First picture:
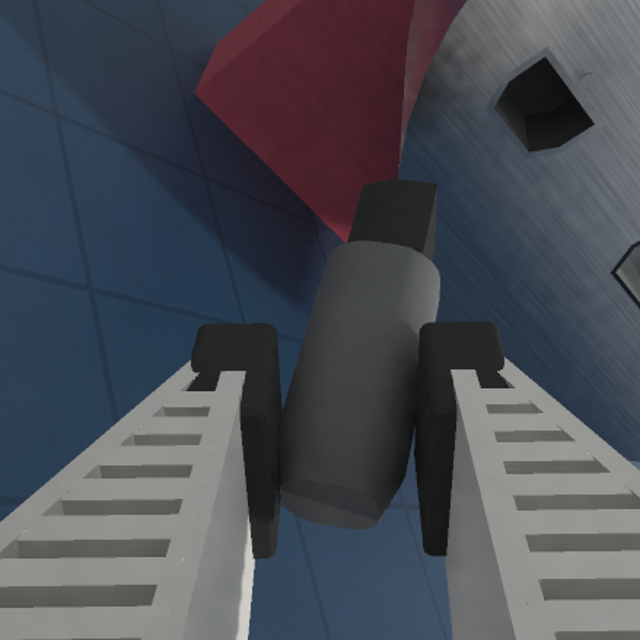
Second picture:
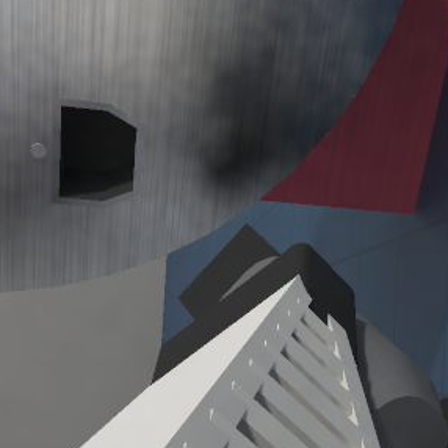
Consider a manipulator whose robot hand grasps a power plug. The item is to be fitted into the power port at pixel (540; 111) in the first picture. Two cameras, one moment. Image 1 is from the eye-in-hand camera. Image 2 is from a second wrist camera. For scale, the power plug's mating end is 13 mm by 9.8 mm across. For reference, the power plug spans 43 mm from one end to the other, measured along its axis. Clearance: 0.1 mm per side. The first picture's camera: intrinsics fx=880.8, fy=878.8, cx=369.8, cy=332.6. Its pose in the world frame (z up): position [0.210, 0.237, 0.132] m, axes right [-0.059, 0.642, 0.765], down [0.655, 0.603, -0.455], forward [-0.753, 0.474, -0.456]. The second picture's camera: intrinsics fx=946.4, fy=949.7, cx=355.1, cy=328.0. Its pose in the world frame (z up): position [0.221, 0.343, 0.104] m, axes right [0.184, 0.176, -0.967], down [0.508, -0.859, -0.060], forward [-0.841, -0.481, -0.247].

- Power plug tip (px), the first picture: (400, 212)
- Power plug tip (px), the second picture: (236, 281)
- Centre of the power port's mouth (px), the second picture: (97, 156)
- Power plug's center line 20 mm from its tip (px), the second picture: (297, 347)
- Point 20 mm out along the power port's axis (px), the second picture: (90, 215)
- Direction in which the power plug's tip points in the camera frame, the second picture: [-0.45, -0.42, 0.79]
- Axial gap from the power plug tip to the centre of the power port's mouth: 19 mm
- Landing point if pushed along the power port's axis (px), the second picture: (226, 221)
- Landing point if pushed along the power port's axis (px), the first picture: (404, 143)
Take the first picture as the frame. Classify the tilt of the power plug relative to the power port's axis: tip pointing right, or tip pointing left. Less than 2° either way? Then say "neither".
Right
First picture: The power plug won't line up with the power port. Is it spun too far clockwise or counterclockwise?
It's spun 40.2° too far clockwise.
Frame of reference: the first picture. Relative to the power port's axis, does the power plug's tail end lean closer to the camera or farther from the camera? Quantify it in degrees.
13.2° farther
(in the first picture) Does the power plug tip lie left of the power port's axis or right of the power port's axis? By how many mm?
20 mm left
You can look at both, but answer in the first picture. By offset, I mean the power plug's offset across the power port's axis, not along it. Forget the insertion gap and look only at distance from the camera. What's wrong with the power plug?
Too far from the camera.
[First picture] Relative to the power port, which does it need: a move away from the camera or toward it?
toward
